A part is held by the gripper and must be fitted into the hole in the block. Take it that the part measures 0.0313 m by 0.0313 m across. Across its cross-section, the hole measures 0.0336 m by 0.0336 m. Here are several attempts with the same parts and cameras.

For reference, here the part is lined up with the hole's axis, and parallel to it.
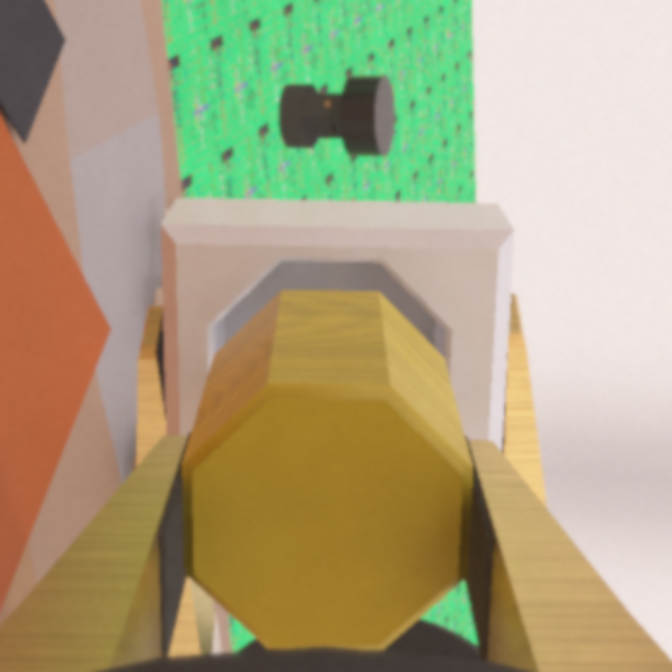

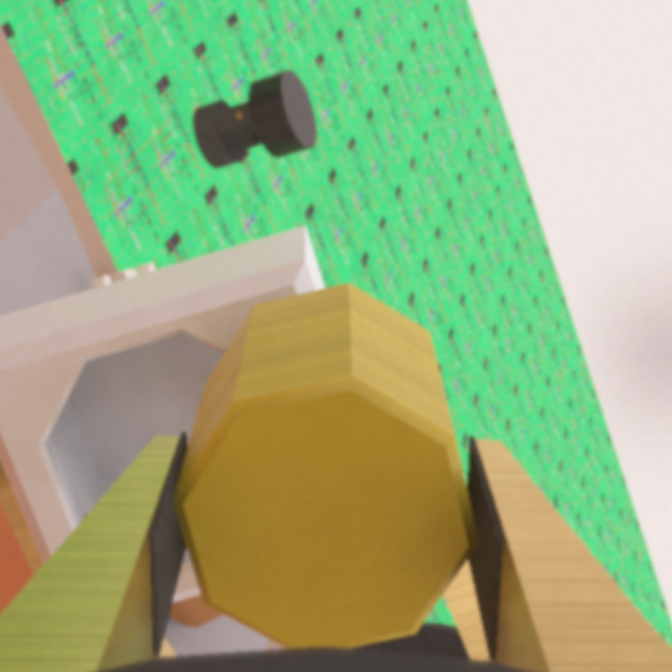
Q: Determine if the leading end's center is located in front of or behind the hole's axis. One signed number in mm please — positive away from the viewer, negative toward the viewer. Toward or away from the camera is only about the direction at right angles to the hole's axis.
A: -12

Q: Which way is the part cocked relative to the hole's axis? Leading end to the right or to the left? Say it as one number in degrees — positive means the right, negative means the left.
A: 1

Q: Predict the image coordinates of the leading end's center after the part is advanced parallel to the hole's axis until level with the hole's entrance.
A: (328, 394)

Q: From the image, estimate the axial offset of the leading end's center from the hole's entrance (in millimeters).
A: 2

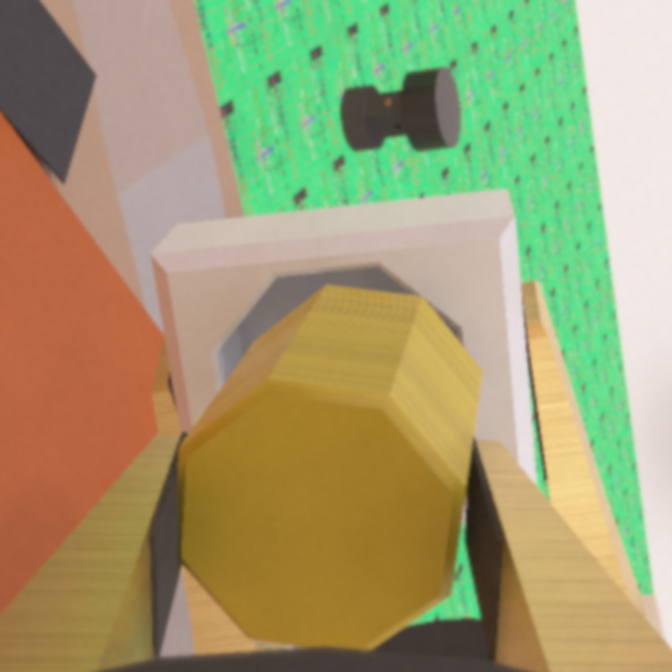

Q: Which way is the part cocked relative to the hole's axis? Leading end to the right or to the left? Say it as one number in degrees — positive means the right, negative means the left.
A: 4

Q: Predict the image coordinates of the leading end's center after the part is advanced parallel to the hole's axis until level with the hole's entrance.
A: (365, 391)

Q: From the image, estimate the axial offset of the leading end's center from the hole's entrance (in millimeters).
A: 3

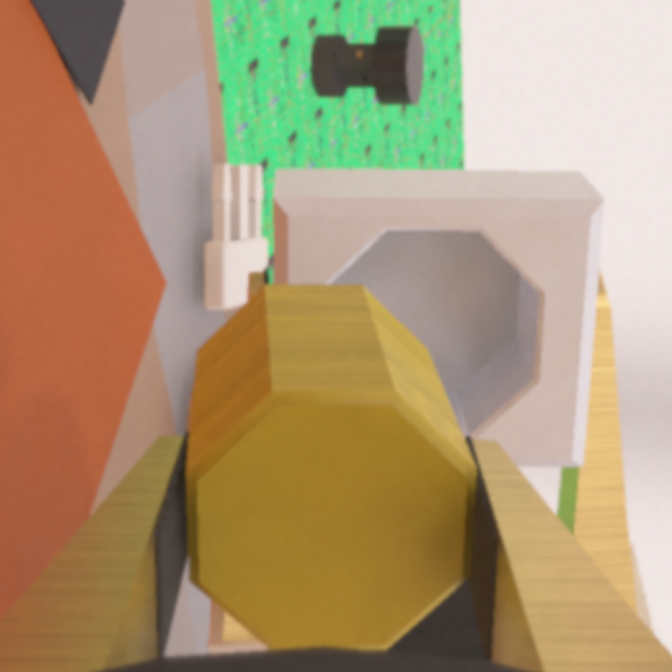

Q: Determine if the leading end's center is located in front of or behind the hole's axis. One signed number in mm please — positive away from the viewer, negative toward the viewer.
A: -3

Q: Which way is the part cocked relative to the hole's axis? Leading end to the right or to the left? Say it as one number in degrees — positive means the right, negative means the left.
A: -3

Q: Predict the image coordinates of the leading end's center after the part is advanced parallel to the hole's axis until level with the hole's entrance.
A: (312, 335)

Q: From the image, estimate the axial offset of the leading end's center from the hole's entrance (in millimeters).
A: 24
